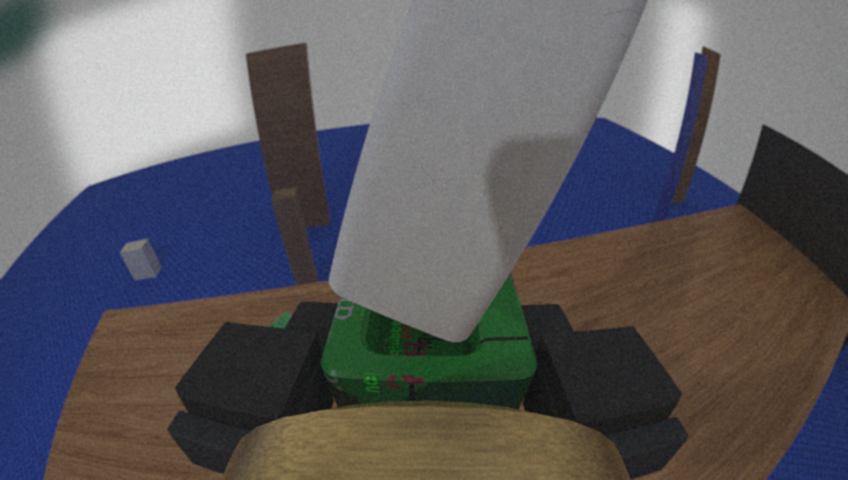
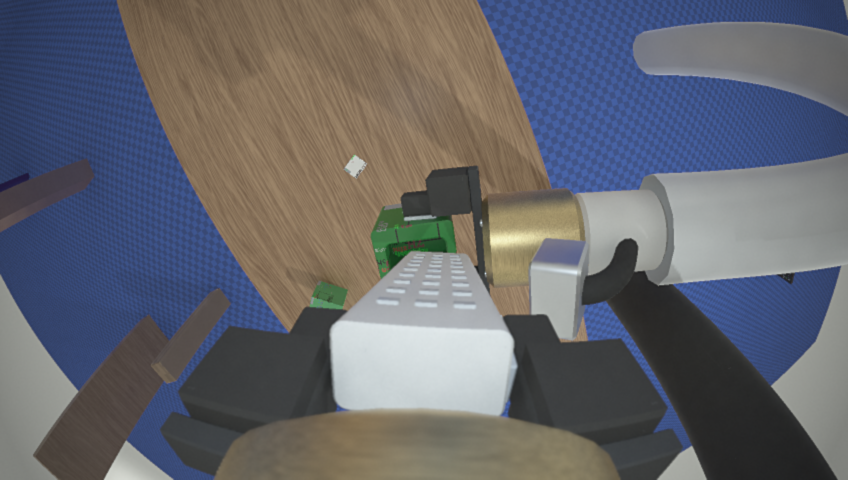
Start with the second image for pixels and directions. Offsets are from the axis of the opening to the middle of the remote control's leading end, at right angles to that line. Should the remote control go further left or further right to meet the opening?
left
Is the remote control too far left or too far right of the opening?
right
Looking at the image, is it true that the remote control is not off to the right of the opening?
No
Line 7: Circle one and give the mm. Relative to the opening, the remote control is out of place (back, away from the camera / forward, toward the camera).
Forward, toward the camera, 1.9 mm
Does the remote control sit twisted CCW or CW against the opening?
It sits twisted 10.4° CW.
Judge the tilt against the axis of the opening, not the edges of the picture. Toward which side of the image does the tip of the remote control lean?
Right
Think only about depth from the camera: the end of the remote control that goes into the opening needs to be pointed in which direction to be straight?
Toward the camera
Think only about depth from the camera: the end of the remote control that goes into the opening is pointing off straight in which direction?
Away from the camera
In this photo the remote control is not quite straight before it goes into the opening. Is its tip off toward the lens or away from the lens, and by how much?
Away from the lens, 19.5°
